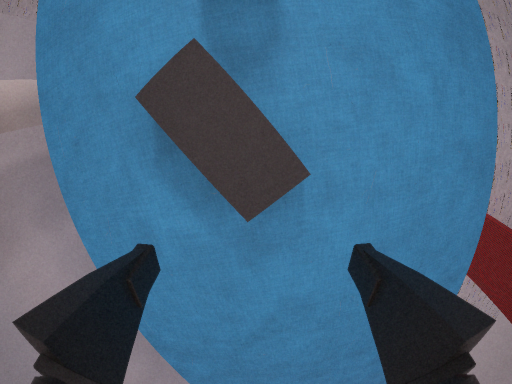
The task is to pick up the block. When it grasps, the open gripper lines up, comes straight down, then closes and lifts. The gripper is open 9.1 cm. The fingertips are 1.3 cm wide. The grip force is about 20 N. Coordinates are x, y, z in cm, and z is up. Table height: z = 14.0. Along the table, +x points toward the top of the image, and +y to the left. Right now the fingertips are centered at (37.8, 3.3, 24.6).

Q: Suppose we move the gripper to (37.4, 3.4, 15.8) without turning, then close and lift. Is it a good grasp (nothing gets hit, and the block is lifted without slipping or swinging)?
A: No.
